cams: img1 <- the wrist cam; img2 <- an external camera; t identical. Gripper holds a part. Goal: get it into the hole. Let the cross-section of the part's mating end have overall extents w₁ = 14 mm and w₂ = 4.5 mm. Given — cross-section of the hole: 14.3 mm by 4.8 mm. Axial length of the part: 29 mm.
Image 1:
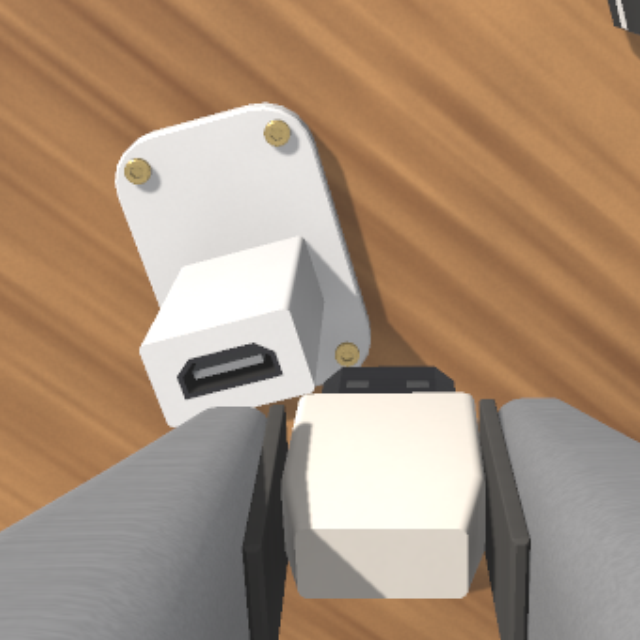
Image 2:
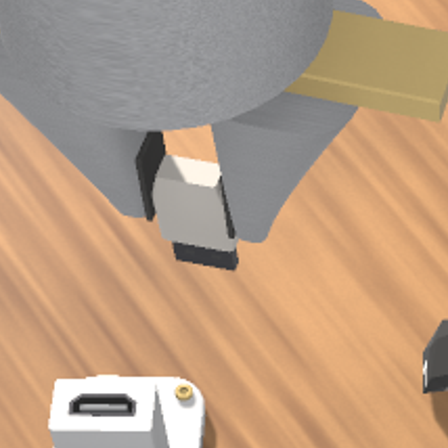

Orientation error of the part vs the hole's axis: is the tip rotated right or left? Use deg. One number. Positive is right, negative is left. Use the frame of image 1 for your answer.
2
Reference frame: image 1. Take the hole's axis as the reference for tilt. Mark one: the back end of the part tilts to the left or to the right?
left
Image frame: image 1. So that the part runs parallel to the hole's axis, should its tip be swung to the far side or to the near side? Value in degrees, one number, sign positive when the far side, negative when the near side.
1
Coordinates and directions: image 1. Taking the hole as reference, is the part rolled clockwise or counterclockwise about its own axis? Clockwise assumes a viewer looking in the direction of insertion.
Clockwise
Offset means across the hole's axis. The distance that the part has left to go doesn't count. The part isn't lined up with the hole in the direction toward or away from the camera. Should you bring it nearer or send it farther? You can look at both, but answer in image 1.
Farther
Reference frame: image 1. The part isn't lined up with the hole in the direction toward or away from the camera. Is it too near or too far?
Too near
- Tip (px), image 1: (388, 384)
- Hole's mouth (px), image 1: (227, 369)
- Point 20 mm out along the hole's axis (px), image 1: (206, 437)
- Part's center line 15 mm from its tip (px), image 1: (385, 461)
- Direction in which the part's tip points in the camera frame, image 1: [0.03, -0.32, 0.95]
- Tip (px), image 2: (208, 258)
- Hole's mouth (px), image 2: (102, 404)
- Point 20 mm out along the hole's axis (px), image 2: (90, 355)
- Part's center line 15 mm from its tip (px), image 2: (199, 215)
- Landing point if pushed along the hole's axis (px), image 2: (225, 365)
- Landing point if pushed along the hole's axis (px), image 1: (383, 252)
